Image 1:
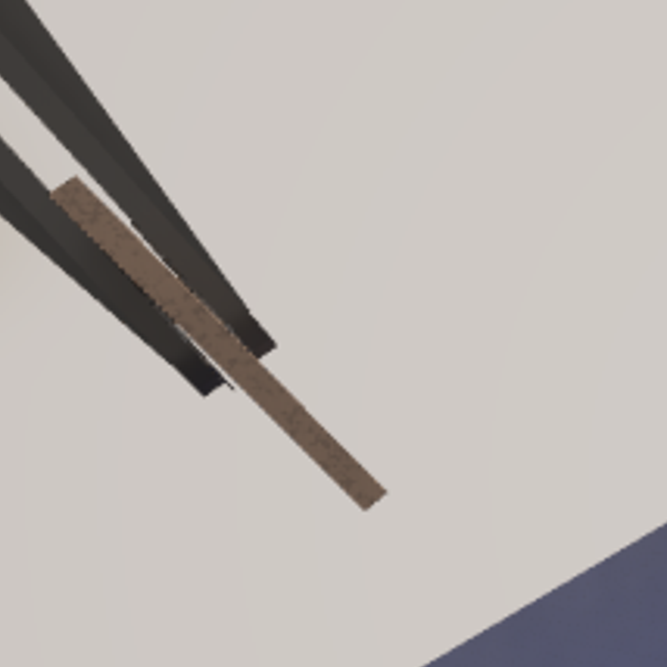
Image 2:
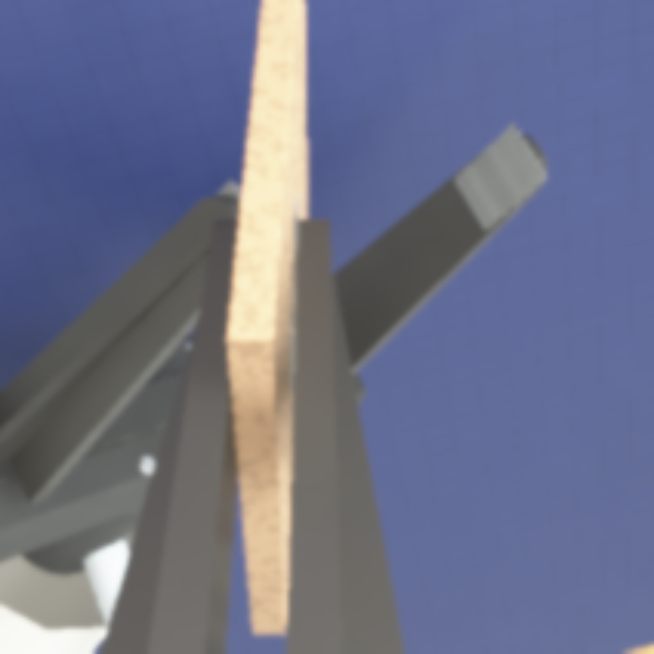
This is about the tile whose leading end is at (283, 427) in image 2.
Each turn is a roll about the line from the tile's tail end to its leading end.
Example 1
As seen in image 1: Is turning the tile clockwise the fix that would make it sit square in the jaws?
yes

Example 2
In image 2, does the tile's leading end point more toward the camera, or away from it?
away

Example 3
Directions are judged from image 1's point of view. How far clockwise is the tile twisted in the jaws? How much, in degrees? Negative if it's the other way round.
-3
